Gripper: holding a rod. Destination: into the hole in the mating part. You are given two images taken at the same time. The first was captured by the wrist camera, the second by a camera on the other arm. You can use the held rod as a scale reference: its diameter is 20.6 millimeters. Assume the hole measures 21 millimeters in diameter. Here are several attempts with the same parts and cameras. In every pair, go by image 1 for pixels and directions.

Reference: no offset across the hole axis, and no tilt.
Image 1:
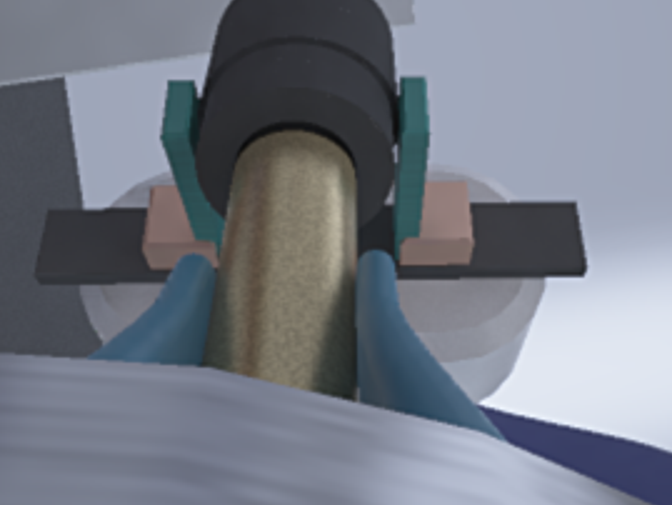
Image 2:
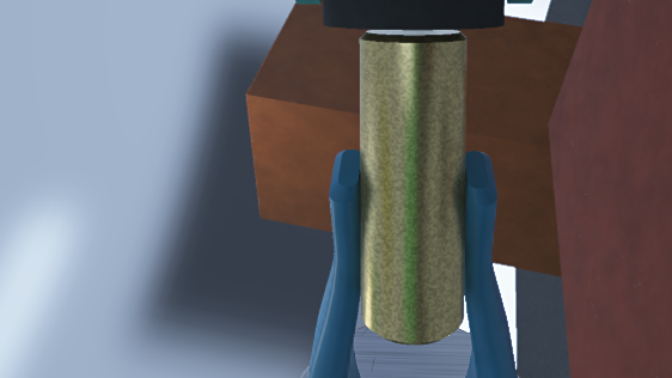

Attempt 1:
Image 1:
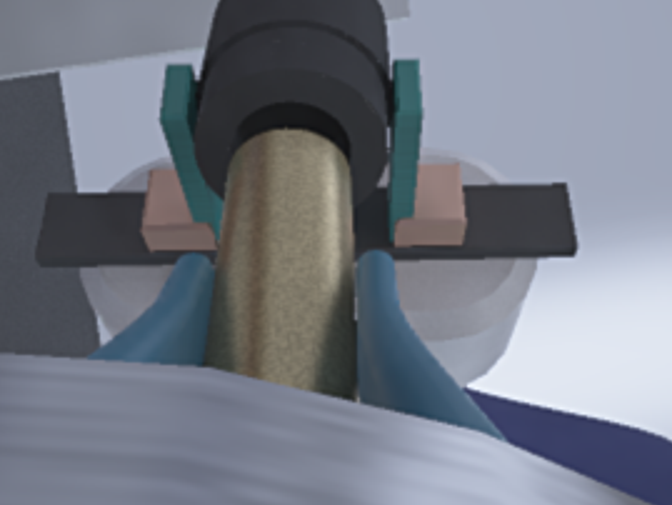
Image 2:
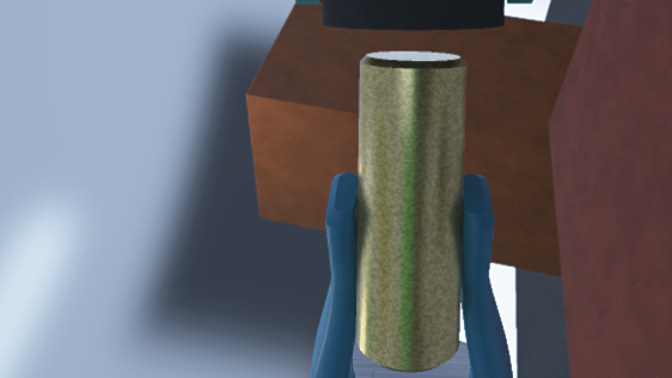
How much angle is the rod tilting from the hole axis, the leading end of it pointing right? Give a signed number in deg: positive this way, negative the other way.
-1
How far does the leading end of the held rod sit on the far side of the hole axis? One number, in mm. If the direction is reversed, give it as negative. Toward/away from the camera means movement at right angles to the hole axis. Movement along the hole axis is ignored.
0
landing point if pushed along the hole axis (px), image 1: (291, 151)

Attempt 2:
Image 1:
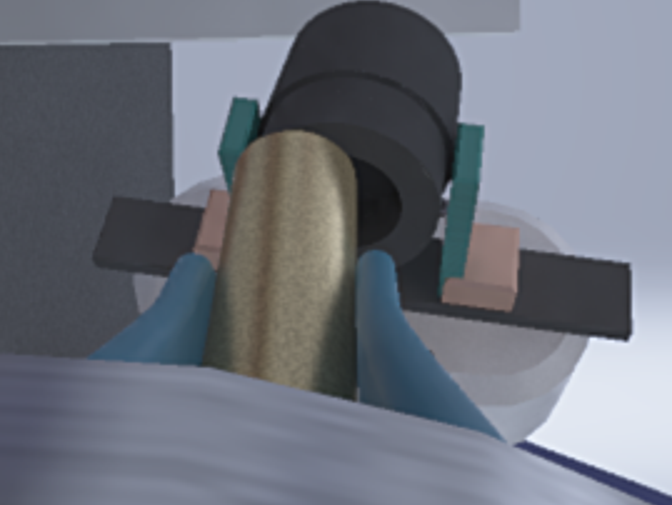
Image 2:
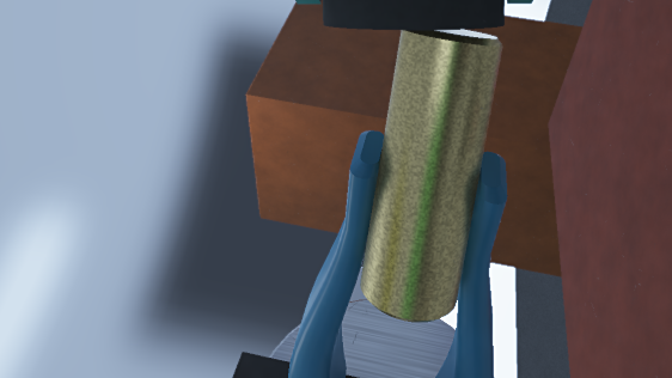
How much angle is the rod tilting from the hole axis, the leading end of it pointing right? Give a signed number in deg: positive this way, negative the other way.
-9
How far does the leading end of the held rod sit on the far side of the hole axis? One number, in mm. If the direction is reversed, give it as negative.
-4
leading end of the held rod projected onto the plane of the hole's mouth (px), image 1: (296, 170)
